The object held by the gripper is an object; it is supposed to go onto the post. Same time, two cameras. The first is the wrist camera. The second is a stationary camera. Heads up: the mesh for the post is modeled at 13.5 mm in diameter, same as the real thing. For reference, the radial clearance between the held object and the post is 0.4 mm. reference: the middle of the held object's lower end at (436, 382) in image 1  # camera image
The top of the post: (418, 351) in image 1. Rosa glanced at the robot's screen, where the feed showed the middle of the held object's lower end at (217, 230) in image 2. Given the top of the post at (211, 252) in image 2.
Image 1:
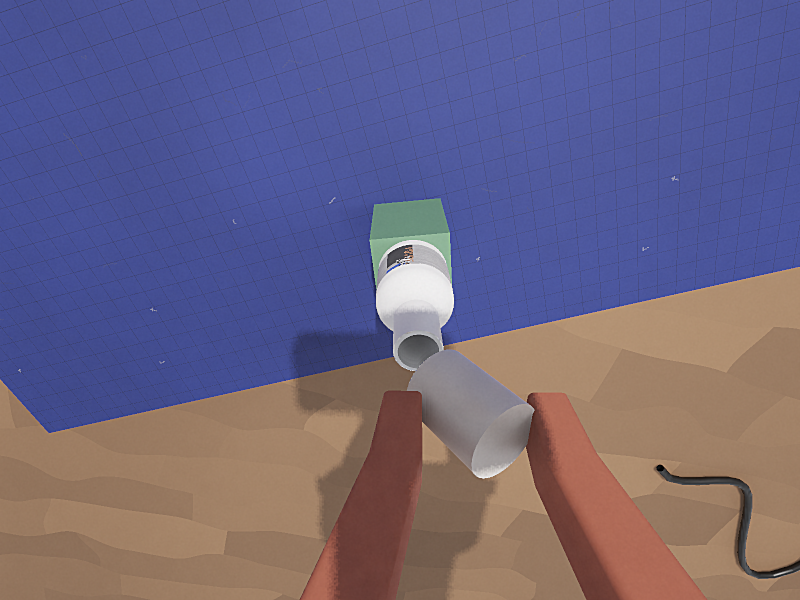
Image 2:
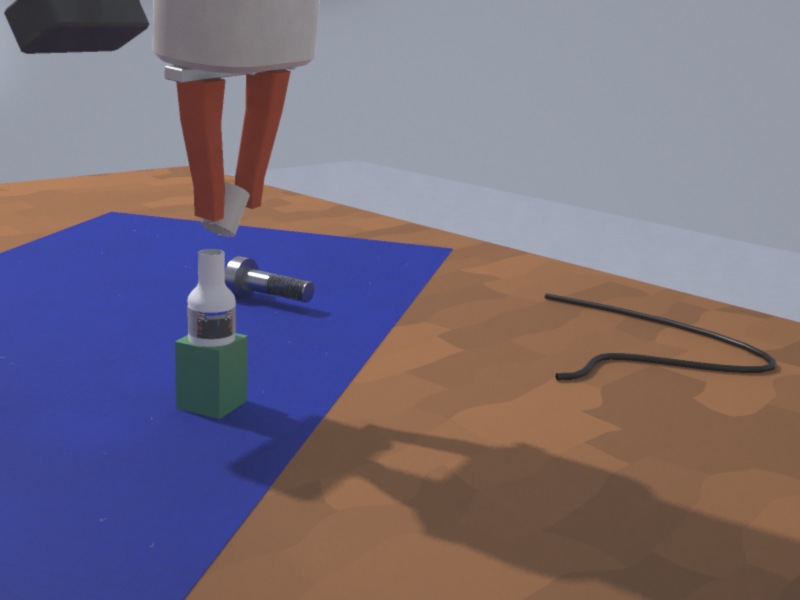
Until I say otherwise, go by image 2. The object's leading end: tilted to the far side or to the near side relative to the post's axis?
near side
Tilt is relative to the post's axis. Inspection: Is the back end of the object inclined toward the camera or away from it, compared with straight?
The back end is inclined 28° away from the camera.
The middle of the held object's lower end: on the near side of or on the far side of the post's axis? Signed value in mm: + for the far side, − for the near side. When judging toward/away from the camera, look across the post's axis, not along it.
+2
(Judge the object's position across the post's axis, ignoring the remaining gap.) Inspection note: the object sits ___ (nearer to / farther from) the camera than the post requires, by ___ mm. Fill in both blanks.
Farther from, 2 mm
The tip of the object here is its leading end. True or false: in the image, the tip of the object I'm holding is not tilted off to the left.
False
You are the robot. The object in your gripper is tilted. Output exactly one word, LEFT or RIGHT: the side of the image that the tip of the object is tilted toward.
LEFT
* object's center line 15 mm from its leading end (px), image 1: (477, 418)
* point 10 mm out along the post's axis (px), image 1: (420, 375)
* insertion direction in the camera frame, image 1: [-0.01, -0.50, 0.87]
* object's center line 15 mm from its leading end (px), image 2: (227, 203)
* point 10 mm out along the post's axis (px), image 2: (211, 233)
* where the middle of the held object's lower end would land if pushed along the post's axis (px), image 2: (217, 250)
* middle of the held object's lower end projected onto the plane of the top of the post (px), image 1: (433, 354)
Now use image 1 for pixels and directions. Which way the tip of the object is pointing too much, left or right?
It points too much to the left.
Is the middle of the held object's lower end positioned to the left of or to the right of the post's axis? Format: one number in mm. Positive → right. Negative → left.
+4
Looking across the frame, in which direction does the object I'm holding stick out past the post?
To the right.
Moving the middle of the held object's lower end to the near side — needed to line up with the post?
yes
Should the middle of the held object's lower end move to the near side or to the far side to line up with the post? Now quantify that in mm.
1 mm to the near side
